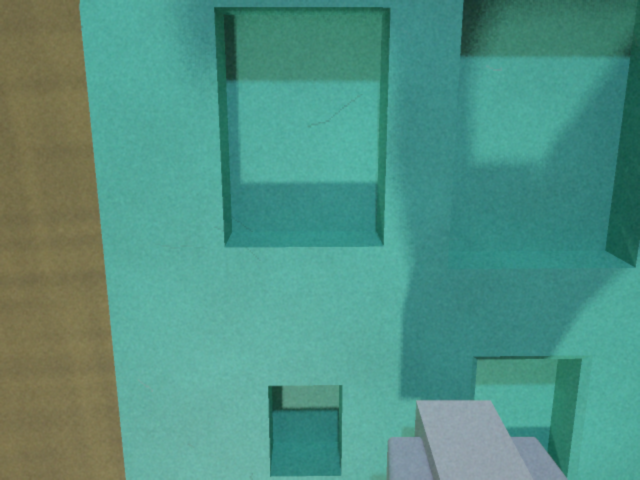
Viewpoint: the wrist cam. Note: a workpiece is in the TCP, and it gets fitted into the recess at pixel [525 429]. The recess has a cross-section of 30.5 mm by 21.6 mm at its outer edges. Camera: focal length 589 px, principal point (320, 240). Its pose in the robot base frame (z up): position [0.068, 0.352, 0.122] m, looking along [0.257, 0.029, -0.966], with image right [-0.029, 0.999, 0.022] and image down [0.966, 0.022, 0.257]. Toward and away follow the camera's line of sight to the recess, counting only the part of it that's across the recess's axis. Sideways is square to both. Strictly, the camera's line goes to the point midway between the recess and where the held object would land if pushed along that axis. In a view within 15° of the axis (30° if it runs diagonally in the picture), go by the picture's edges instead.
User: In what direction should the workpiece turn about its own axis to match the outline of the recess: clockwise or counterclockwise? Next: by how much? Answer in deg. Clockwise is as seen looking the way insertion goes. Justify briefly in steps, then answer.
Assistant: Across its leading end, its midline runs from (417, 451) to (479, 451)
Matched to the recess, that would run from (417, 451) to (479, 451)
So it's rolled about 0°
=> 0°
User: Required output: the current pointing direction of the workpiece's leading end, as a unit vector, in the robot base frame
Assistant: [0.00, 0.02, -1.00]
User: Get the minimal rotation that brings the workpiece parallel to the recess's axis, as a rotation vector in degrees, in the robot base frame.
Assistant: [-1, 0, 0]
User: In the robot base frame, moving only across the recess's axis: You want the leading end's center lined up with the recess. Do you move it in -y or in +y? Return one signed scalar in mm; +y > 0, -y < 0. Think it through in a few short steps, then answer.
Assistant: Move right ≈ 15.5 mm, along [-0.49, 0.87, 0.00]
Move away from the camera ≈ 11.1 mm, along [0.87, 0.49, 0.00]
y: 15.5 × 0.87 + 11.1 × 0.49 = 18.9 mm
=> 18.9
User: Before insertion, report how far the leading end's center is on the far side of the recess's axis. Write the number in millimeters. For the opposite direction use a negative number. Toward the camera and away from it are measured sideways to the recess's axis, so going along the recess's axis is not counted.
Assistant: -11.1
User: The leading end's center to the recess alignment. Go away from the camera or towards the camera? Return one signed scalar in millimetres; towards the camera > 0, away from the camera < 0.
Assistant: -11.1
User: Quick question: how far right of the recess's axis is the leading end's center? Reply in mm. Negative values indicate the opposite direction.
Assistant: -15.5
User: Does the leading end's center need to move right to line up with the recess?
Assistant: yes
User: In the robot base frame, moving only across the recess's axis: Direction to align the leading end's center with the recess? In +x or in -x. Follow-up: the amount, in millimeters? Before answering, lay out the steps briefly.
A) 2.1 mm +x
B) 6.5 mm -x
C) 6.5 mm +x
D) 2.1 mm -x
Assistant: Move right ≈ 15.5 mm, along [-0.49, 0.87, 0.00]
Move away from the camera ≈ 11.1 mm, along [0.87, 0.49, 0.00]
x: 15.5 × -0.49 + 11.1 × 0.87 = 2.1 mm
=> A
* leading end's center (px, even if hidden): (448, 451)
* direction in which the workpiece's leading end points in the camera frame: [0.00, -0.26, 0.97]
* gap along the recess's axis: 11.0 mm
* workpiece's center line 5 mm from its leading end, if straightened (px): (455, 467)
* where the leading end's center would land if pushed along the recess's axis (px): (436, 419)
